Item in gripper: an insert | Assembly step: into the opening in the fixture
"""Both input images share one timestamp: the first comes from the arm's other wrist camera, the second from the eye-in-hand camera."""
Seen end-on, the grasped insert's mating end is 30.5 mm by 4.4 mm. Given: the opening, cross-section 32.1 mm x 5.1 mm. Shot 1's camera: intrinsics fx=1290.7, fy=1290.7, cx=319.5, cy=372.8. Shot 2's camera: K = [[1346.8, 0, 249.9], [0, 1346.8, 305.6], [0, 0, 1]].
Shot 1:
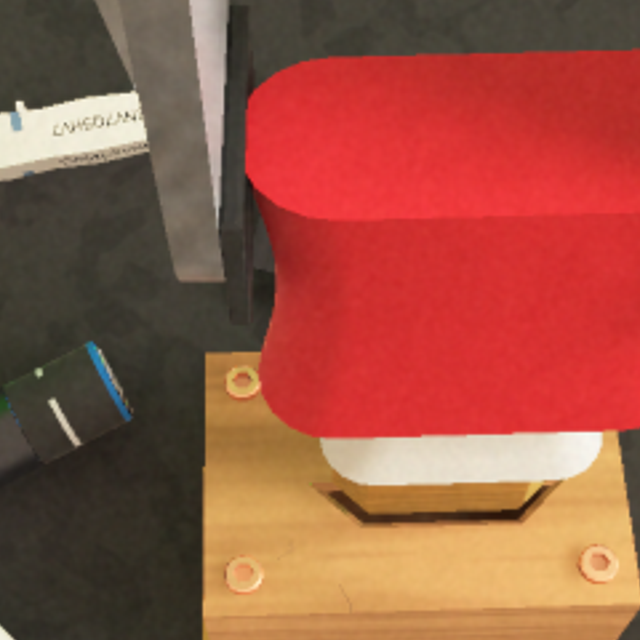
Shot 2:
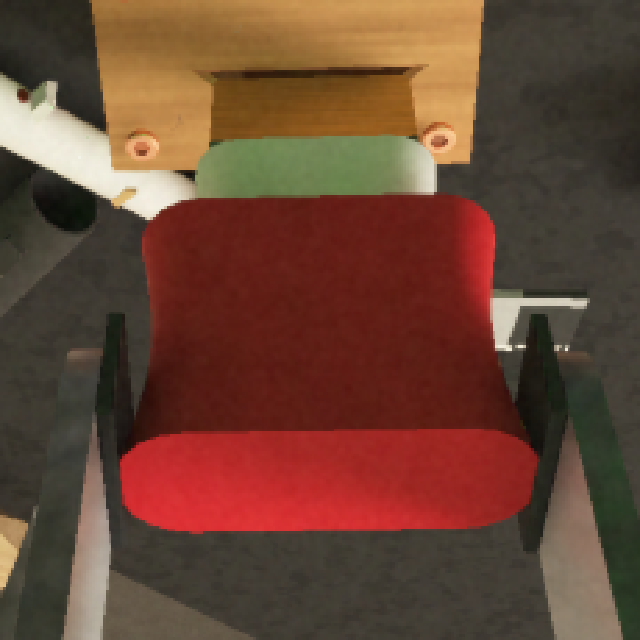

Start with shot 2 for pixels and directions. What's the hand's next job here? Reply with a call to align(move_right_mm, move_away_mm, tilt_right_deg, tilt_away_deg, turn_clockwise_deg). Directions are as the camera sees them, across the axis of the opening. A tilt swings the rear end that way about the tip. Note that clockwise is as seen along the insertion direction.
align(-0.2, 0.3, 0, 0, 0)
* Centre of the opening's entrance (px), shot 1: (440, 502)
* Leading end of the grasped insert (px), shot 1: (441, 497)
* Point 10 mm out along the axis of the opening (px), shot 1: (446, 474)
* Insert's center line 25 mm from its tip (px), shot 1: (458, 420)
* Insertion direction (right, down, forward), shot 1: [0.00, 0.46, 0.89]
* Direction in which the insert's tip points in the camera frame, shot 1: [0.00, 0.46, 0.89]
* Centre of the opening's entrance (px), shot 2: (310, 86)
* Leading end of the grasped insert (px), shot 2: (311, 88)
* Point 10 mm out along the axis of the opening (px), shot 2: (311, 121)
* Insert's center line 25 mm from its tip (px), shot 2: (315, 183)
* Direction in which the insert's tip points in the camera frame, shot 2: [0.01, -0.66, 0.75]
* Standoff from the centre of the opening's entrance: 1.1 mm
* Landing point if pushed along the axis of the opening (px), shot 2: (311, 85)
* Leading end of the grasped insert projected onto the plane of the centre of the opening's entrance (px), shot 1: (441, 500)
